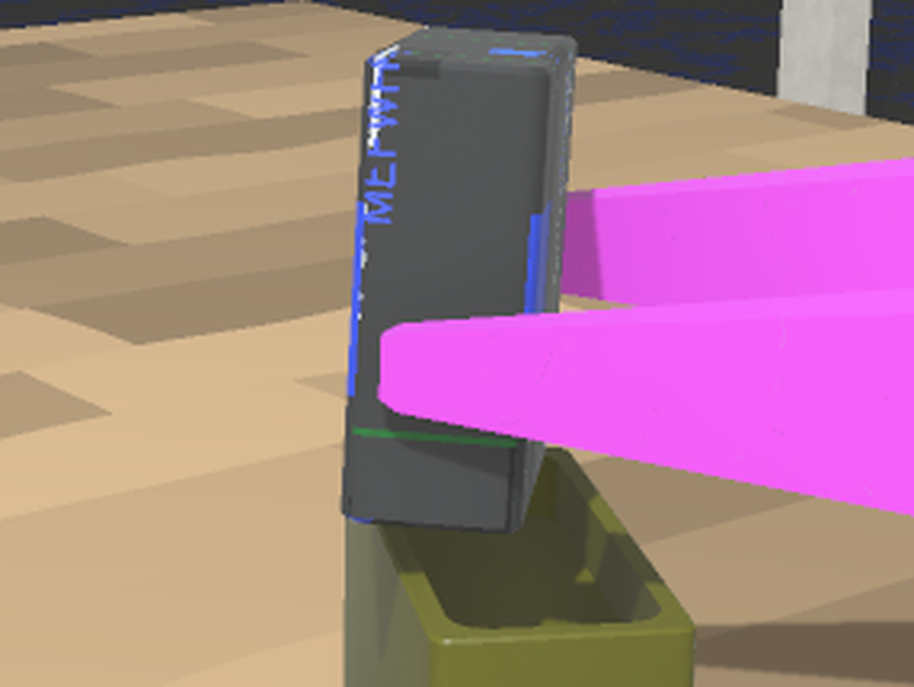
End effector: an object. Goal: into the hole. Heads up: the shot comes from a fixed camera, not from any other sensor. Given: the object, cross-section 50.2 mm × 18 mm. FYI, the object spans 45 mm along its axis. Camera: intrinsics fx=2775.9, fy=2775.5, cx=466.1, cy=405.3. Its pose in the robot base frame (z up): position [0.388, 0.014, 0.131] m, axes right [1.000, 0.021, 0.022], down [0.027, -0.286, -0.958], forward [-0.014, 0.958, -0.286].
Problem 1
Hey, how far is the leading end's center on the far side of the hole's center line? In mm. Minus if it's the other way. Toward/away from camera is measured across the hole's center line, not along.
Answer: 7.3

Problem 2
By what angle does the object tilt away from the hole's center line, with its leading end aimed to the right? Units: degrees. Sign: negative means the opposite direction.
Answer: -2

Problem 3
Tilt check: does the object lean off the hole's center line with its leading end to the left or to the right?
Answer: left

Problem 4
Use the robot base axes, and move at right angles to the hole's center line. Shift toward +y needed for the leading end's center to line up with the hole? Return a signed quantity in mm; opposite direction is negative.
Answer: -7.3

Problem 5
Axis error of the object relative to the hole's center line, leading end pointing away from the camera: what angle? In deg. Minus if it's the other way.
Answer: -5

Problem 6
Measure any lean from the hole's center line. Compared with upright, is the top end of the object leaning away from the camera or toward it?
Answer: away

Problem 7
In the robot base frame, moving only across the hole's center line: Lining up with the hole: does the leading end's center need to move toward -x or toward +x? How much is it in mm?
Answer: 5.9 mm +x

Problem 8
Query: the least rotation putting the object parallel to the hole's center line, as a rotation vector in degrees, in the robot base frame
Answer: [5, -2, 0]

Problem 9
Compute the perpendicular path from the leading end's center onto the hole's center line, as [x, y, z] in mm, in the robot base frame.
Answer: [5.9, -7.3, 0.0]

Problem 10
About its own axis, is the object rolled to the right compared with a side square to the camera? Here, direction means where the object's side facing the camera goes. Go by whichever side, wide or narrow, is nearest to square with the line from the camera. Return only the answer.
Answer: no

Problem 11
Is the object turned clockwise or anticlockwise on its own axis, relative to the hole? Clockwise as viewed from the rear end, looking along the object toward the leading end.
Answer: clockwise
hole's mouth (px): [506, 533]
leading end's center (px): [452, 474]
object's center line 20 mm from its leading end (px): [464, 288]
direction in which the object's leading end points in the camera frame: [-0.06, 0.98, 0.20]
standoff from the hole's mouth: 3.9 mm
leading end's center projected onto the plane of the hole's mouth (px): [452, 509]
